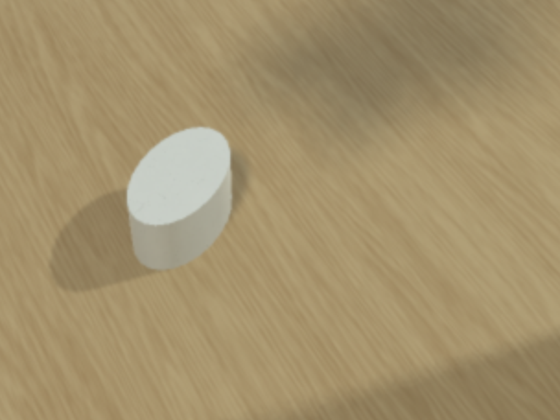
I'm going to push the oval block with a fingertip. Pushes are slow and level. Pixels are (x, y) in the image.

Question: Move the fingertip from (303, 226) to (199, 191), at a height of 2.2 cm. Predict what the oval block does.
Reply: It slides along with almost no turn.

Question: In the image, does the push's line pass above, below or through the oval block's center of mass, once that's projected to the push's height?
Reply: Through it

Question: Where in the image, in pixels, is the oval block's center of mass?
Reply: (181, 197)

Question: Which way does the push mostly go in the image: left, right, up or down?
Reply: left
